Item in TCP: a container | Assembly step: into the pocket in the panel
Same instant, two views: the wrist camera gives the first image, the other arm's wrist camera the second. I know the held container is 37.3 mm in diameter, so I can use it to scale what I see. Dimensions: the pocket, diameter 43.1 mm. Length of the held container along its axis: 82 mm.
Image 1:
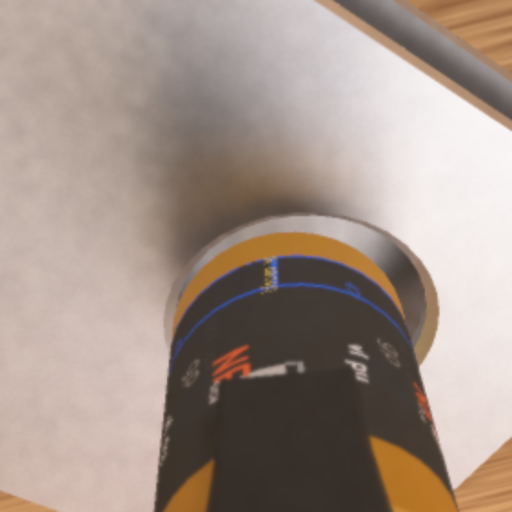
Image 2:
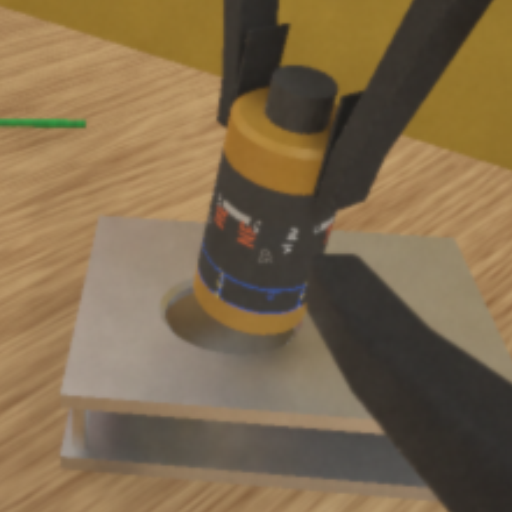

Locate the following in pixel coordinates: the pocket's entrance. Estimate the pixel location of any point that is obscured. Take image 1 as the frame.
(303, 324)

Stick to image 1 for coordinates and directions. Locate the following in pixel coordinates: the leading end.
(289, 331)

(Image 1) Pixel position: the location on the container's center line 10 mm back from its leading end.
(292, 362)

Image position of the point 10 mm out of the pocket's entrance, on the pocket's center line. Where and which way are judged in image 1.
(307, 364)

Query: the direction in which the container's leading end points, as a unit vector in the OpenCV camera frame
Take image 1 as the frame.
[-0.15, -0.42, 0.89]

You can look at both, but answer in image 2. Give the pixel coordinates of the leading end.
(248, 297)

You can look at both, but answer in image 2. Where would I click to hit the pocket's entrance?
(230, 311)

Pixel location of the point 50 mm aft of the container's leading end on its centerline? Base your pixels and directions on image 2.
(281, 173)

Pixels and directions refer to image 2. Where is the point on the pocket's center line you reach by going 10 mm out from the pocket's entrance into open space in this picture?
(232, 286)

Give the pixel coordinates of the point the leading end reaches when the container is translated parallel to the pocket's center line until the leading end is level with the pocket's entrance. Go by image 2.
(247, 318)

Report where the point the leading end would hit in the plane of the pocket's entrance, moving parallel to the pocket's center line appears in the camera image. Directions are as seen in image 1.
(287, 300)

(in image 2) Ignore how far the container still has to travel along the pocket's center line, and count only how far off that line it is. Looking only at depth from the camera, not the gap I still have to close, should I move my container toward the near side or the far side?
Toward the far side.

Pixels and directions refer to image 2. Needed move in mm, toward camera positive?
-2.5 mm

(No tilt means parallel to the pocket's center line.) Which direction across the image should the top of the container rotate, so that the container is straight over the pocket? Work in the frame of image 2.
Left

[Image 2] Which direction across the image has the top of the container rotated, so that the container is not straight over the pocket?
Right

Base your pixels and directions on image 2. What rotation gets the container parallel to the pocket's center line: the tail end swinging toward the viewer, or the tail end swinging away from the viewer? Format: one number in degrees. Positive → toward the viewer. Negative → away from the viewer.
-9

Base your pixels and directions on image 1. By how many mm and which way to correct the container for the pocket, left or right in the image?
2.5 mm right

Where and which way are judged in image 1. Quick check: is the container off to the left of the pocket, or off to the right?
It's off to the left.
